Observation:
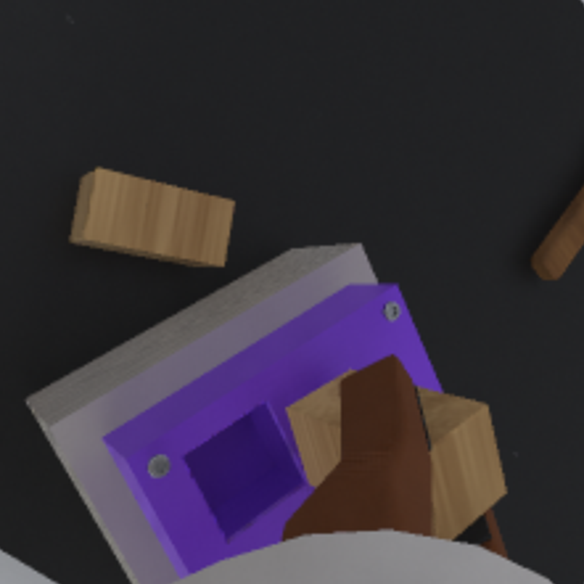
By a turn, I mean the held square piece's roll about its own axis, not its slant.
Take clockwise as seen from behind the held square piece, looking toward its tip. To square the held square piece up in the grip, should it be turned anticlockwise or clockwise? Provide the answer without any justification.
Anticlockwise
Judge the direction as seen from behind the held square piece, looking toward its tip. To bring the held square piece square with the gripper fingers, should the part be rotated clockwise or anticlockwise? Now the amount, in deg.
19 deg anticlockwise
